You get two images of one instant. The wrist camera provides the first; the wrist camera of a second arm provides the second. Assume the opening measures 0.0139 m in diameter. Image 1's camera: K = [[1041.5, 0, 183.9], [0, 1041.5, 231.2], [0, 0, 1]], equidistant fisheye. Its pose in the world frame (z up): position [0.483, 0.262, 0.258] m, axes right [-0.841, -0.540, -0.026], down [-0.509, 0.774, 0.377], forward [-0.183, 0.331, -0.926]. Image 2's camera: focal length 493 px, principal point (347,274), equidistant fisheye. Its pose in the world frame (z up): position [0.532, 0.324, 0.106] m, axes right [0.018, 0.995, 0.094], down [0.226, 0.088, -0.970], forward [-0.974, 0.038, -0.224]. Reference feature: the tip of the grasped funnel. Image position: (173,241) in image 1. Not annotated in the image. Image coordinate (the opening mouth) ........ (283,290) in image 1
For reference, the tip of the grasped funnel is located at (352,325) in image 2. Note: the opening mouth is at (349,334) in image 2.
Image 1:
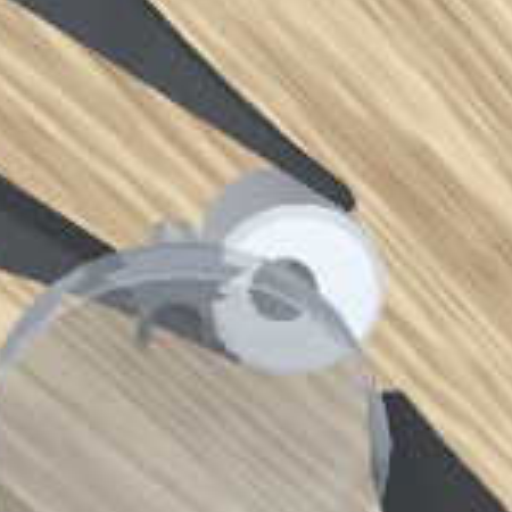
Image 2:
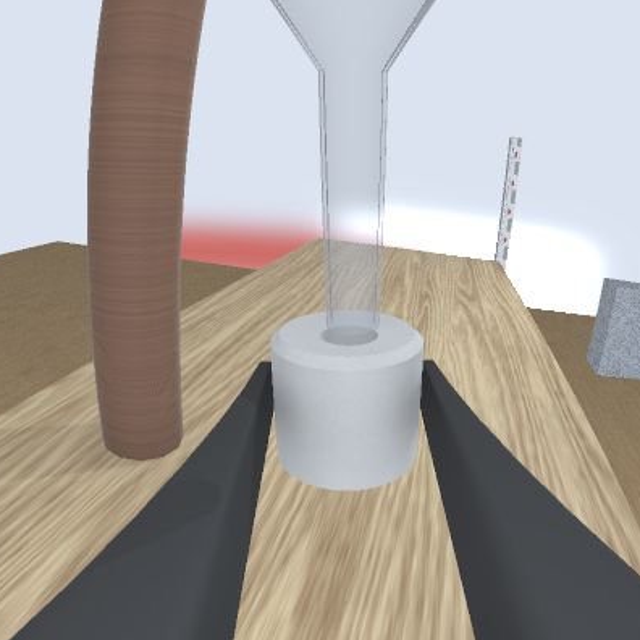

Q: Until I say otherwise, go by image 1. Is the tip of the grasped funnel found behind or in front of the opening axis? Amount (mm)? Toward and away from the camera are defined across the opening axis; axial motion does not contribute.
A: In front, 19 mm

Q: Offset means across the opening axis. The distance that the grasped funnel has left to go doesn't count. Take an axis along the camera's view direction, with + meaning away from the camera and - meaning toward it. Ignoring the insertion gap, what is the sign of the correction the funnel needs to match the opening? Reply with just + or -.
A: +

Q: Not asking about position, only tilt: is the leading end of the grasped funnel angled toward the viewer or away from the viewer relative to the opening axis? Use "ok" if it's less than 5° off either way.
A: ok

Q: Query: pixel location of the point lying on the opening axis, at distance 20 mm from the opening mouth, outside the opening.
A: (295,327)

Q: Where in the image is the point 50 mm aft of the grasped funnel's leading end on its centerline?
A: (177,349)

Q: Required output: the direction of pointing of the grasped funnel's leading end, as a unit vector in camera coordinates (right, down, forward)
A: [-0.02, -0.30, 0.95]

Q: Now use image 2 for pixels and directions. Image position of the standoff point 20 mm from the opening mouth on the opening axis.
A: (349,252)

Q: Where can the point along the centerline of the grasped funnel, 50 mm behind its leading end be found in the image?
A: (353,42)

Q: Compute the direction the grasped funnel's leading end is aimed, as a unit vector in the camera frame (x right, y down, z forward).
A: [0.00, 0.97, 0.23]

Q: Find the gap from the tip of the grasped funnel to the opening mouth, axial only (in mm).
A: 12 mm

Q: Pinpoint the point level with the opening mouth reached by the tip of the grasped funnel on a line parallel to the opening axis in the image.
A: (352,383)

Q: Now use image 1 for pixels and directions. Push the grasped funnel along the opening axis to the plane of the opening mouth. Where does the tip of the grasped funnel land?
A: (172,223)
